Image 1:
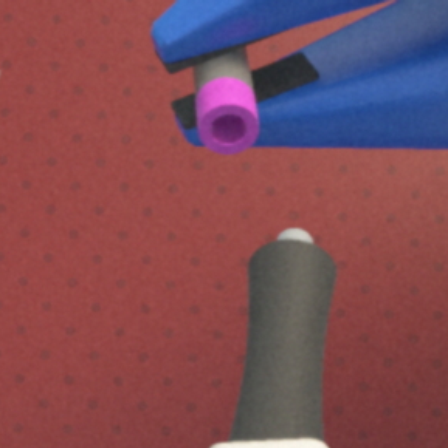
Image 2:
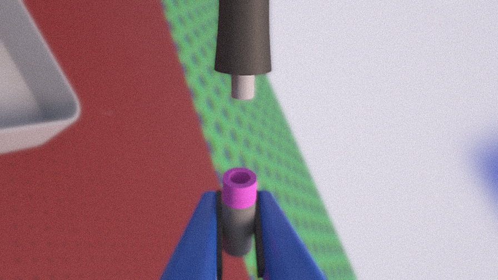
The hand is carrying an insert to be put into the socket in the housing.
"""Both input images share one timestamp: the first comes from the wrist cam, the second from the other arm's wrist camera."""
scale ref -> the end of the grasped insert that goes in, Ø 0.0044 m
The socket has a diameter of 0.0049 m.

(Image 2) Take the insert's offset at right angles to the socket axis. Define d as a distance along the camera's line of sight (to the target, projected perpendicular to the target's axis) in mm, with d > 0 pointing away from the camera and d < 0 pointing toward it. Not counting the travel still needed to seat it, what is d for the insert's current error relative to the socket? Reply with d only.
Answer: -6.3
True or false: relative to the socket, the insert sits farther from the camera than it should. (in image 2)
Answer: False
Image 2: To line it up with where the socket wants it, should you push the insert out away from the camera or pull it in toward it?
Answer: Push out
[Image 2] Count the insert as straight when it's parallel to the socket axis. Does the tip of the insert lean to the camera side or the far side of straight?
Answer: It leans to the camera side, by 11°.
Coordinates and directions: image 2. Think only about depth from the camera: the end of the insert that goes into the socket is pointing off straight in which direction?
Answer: Toward the camera
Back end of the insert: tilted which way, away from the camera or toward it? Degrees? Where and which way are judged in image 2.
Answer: Away from the camera, 11°
